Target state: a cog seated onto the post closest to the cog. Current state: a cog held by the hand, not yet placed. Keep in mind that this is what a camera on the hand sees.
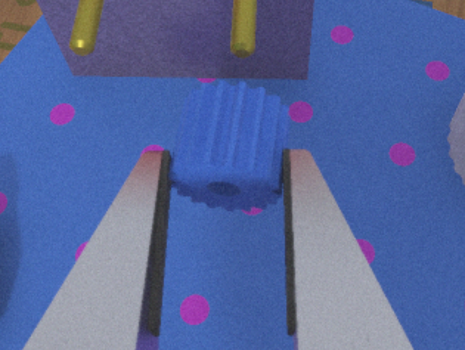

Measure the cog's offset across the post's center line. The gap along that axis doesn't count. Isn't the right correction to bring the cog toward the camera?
No
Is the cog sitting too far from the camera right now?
No
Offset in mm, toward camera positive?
3 mm
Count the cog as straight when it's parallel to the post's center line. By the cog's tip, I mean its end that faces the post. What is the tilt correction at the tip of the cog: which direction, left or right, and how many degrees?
Left, 6°
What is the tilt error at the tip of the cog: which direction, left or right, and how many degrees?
Right, 6°
